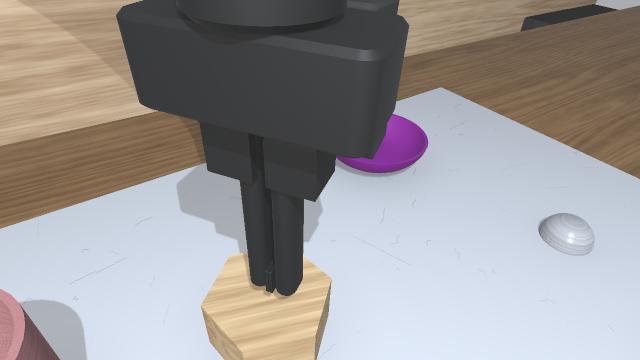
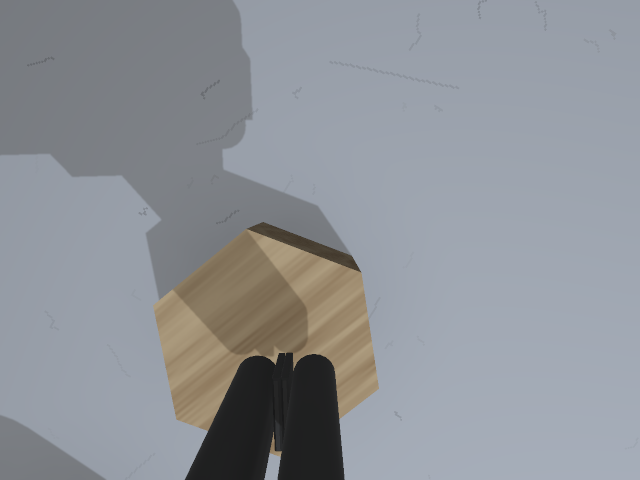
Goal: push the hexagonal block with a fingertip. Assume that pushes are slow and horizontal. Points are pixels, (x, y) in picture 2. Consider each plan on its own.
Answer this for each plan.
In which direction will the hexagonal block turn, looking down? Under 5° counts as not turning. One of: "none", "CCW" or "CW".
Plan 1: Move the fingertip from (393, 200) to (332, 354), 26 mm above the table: CW
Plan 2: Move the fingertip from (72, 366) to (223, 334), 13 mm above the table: none
